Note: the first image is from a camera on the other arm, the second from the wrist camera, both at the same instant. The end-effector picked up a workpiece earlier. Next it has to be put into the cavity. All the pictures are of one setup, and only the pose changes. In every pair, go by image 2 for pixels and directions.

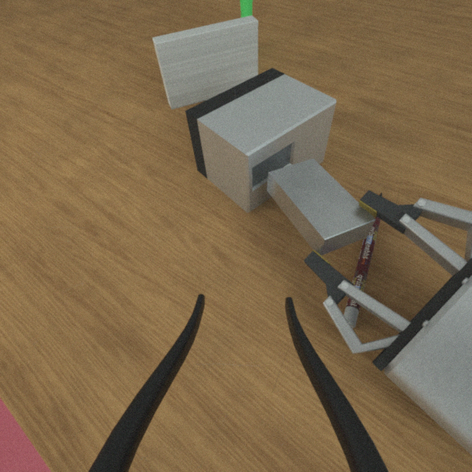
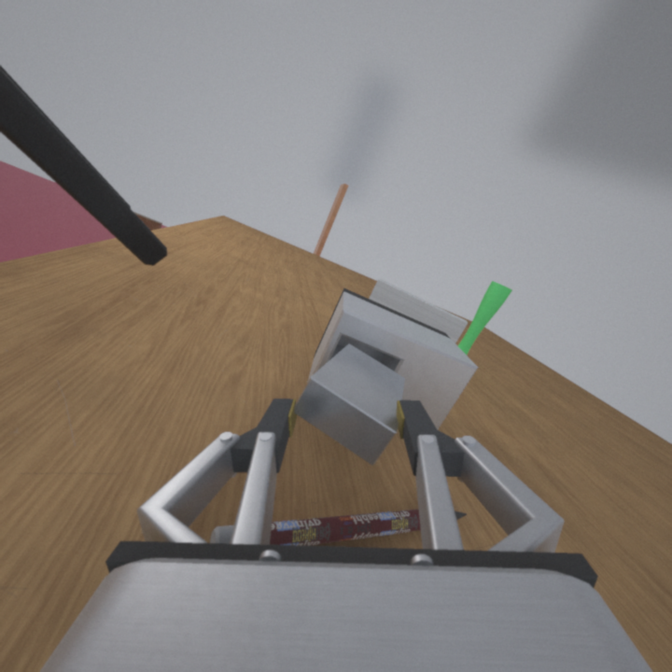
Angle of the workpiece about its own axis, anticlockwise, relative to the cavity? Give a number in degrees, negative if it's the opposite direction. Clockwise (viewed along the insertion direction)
-4
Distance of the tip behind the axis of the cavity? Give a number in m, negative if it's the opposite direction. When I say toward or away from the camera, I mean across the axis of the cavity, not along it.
0.0004

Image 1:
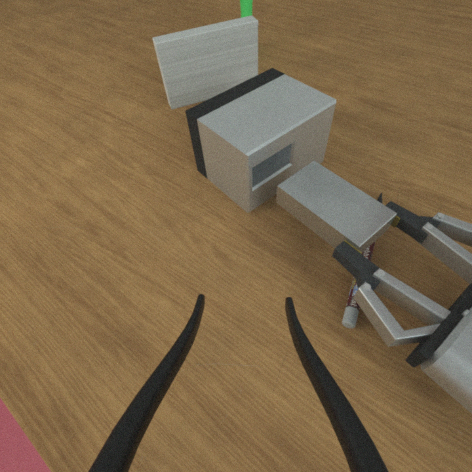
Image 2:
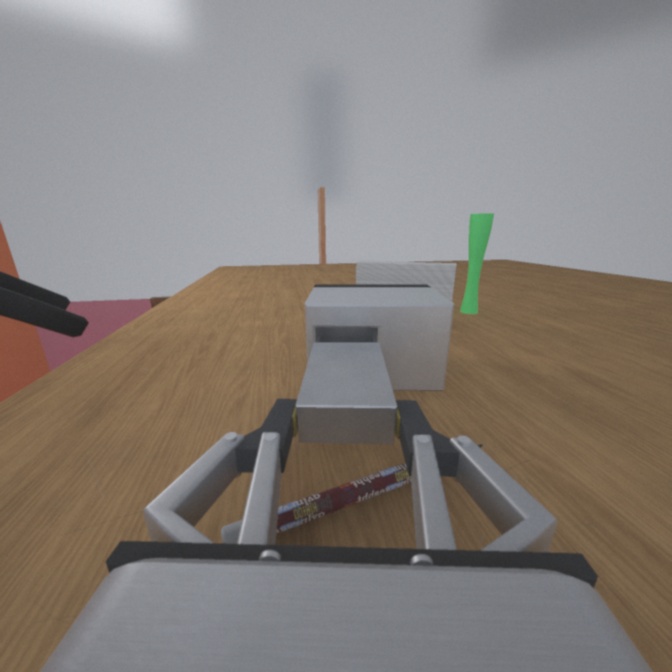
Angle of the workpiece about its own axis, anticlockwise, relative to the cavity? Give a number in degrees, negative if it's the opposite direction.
0
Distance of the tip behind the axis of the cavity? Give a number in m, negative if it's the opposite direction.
0.0000

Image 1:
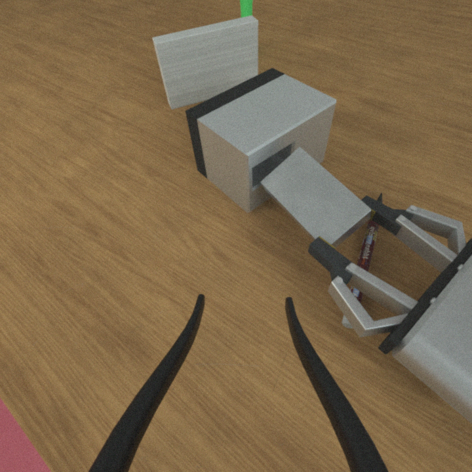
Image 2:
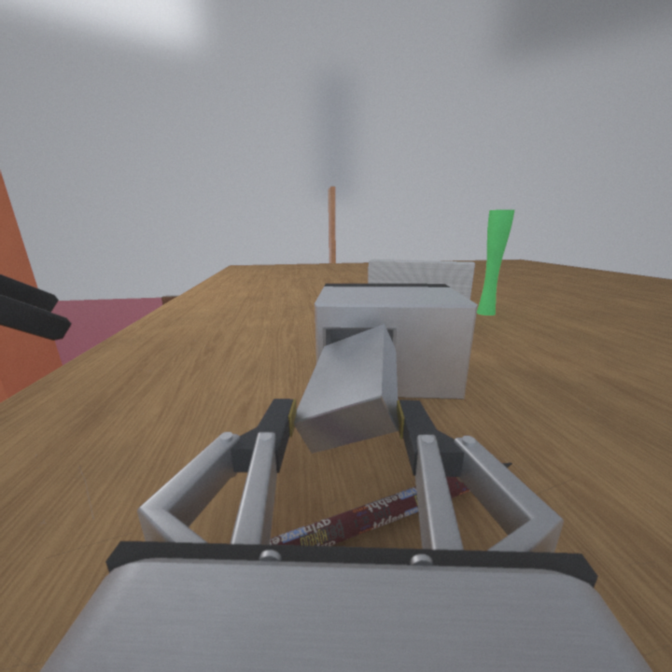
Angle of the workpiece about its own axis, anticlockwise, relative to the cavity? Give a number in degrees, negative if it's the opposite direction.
25
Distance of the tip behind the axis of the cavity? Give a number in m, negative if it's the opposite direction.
-0.0028

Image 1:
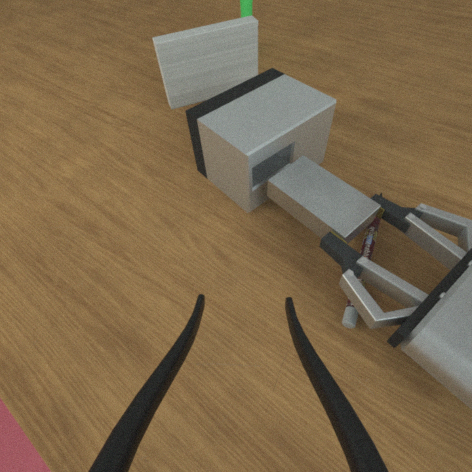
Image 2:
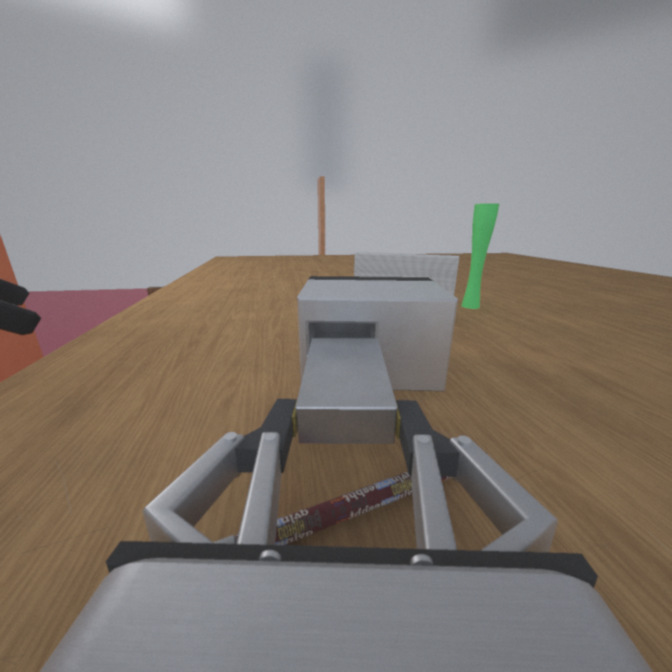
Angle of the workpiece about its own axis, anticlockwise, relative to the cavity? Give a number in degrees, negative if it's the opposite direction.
1
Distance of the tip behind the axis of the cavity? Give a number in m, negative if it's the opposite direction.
0.0041

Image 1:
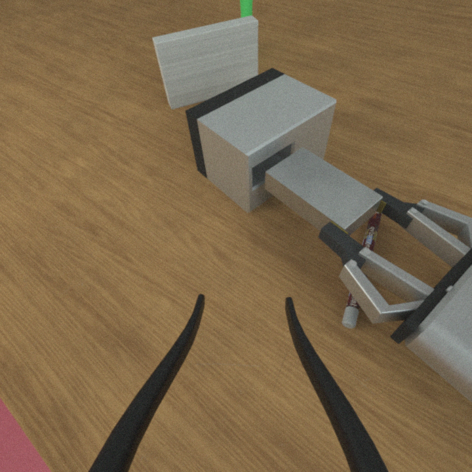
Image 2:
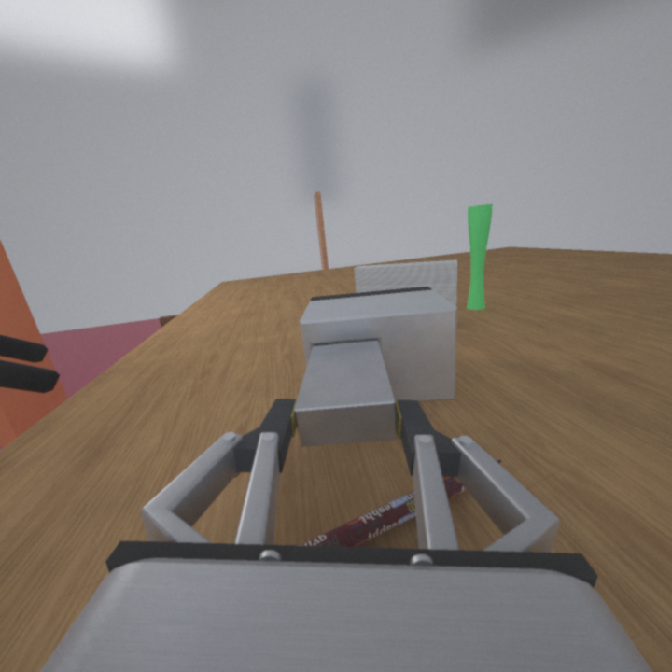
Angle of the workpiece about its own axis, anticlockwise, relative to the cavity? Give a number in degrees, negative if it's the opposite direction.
1
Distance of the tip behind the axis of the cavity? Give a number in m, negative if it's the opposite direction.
-0.0058
